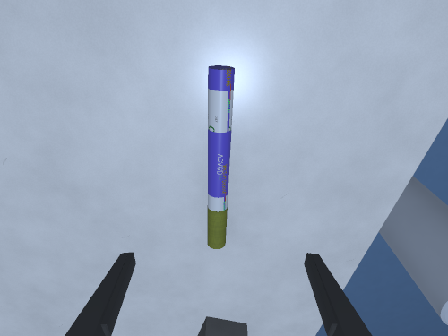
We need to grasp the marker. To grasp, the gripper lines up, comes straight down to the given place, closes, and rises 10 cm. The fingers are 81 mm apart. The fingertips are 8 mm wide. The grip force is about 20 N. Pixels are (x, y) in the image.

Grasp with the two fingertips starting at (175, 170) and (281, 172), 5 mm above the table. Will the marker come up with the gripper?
Yes
